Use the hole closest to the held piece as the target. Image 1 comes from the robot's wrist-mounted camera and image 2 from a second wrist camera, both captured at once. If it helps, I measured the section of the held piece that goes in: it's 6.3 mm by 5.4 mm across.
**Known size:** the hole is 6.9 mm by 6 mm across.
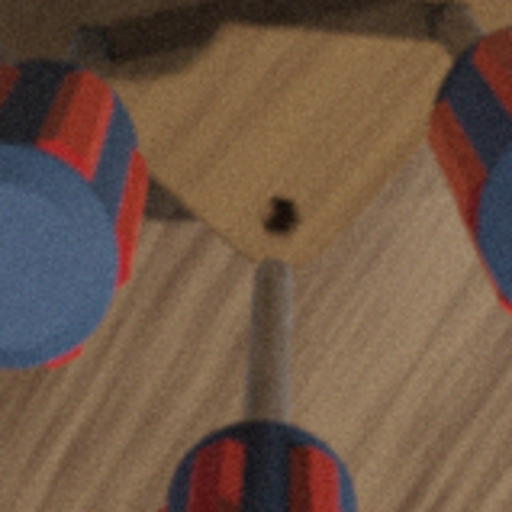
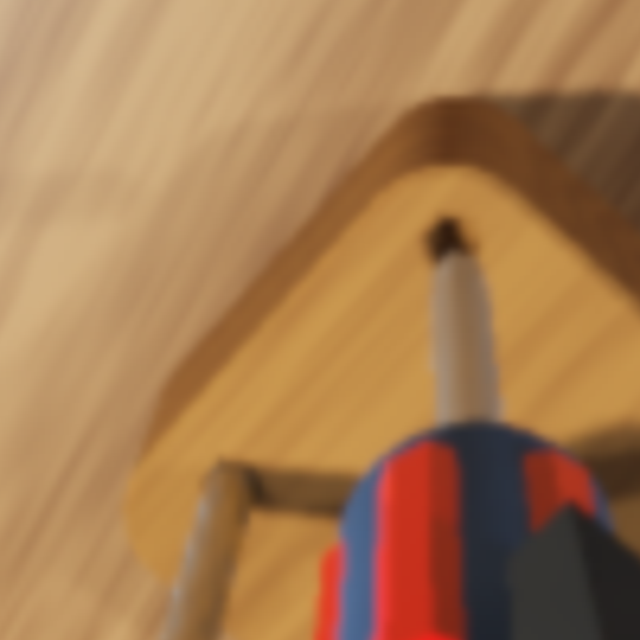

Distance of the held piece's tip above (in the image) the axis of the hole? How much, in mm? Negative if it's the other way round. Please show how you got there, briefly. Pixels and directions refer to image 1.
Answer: Tip at [273, 274], hole at [278, 217]
Gap along the axis ≈ 23.3 mm
Pushed straight in, it lands at [270, 235]
Its miss has a component of 18.7 px down in the image
Scale that way ≈ 5.97 px/mm
Offset = 18.7 / 5.97 = 3.1 mm
Answer: -3.1
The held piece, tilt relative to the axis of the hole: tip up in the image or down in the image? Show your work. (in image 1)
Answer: Tip at [273, 274]
50 mm back along its center line: [267, 394]
If it were straight, that would be at [281, 379]
The difference has a component of 15.3 px down in the image
At about 7.23 px/mm, that's 15.3 / 7.23 = 2.1 mm
Its tail end leans asin(2.1 / 50) = 2° that way, so its tip points up in the image
Answer: Up
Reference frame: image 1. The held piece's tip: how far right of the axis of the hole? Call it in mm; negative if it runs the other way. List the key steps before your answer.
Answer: Tip at [273, 274], hole at [278, 217]
Gap along the axis ≈ 23.3 mm
Pushed straight in, it lands at [270, 235]
Its miss has a component of 8.1 px left
Scale that way ≈ 5.94 px/mm
Offset = 8.1 / 5.94 = 1.4 mm
Answer: -1.4
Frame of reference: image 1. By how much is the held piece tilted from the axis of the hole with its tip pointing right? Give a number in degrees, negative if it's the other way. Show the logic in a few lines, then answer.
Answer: Tip at [273, 274]
50 mm back along its center line: [267, 394]
If it were straight, that would be at [281, 379]
The difference has a component of 14.3 px left
At about 7.54 px/mm, that's 14.3 / 7.54 = 1.9 mm
Its tail end leans asin(1.9 / 50) = 2° that way, so its tip points right
Answer: +2
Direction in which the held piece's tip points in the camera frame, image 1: [0.02, -0.53, 0.85]
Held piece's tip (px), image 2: [460, 278]
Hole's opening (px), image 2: [452, 244]
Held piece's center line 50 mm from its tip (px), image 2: [468, 419]
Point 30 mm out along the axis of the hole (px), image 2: [446, 325]
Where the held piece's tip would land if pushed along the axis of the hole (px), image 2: [464, 218]
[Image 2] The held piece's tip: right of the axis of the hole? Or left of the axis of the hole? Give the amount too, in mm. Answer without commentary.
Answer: Right, 1.1 mm
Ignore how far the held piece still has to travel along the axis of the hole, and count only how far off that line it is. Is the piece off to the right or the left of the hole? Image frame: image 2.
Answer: It's off to the right.
